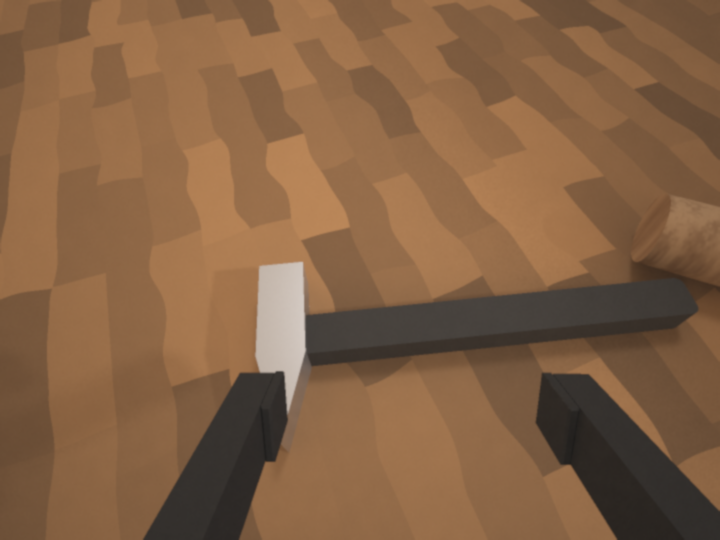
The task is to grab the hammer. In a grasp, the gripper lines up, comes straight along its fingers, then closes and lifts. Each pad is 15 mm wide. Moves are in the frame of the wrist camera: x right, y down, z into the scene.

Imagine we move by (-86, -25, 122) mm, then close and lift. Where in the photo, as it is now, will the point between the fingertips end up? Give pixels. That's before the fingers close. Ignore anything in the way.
(229, 283)

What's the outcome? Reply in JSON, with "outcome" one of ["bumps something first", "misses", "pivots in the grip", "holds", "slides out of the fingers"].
{"outcome": "bumps something first"}

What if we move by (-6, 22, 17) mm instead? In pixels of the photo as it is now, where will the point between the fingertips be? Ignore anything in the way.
(383, 453)

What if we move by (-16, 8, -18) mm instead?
(348, 458)

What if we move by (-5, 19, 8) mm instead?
(390, 457)

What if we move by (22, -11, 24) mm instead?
(470, 338)
